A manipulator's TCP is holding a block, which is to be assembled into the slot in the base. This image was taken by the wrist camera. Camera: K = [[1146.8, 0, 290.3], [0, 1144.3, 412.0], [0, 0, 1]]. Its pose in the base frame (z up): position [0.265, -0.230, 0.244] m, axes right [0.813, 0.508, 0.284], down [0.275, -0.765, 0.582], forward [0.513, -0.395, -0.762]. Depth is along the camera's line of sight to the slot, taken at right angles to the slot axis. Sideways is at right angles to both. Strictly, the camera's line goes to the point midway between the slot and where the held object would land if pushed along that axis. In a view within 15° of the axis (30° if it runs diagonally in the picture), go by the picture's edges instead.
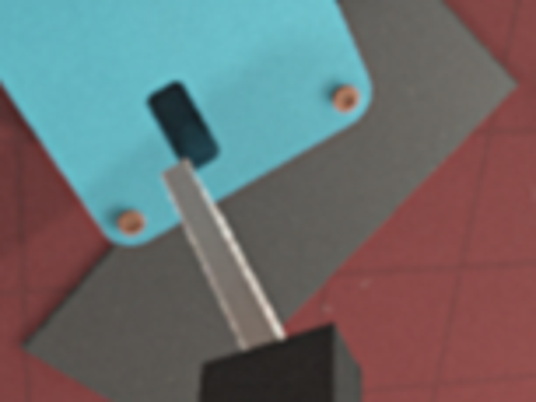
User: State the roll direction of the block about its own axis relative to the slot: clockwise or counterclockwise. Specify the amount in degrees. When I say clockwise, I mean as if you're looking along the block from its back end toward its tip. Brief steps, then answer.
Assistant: Across its tip, its midline runs from (182, 202) to (200, 192)
Matched to the slot, that would run from (182, 202) to (200, 192)
So it's rolled about 0°
Final answer: 0°
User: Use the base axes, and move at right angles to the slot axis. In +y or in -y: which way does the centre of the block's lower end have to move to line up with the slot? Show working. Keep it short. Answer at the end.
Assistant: Move right ≈ 4.5 mm, along [0.58, 0.81, 0.00]
Move away from the camera ≈ 0.9 mm, along [0.81, -0.58, 0.00]
y: 4.5 × 0.81 + 0.9 × -0.58 = 3.1 mm
Final answer: +y
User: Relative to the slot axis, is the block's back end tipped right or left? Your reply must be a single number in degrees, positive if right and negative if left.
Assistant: 0
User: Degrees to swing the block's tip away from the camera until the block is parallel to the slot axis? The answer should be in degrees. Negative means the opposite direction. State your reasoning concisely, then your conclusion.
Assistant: If it were straight, the block would be seen about 29° from end-on
It's seen about 31° from end-on
Its back end leans 31 - 29 = 2° away from the camera, so its tip points toward the camera
Final answer: 2
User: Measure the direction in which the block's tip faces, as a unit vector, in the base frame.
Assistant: [-0.03, 0.02, -1.00]
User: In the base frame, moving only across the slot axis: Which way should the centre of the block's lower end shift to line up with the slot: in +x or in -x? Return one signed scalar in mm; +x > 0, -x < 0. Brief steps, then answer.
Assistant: Move right ≈ 4.5 mm, along [0.58, 0.81, 0.00]
Move away from the camera ≈ 0.9 mm, along [0.81, -0.58, 0.00]
x: 4.5 × 0.58 + 0.9 × 0.81 = 3.3 mm
Final answer: 3.3
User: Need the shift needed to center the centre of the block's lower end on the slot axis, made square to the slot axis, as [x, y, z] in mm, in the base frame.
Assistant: [3.3, 3.1, 0.0]
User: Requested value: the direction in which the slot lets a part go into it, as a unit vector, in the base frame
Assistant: [0.00, 0.00, -1.00]
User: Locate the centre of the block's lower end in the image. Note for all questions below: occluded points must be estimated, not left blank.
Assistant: (191, 197)
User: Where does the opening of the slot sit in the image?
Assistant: (183, 127)
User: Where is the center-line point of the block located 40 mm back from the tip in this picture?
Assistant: (258, 329)
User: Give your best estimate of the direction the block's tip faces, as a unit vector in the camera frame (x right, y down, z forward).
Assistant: [-0.30, -0.61, 0.74]
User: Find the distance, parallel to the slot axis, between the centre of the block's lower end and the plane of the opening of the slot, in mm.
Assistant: 26.6 mm
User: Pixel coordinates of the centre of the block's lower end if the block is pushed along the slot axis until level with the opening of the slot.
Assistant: (160, 134)
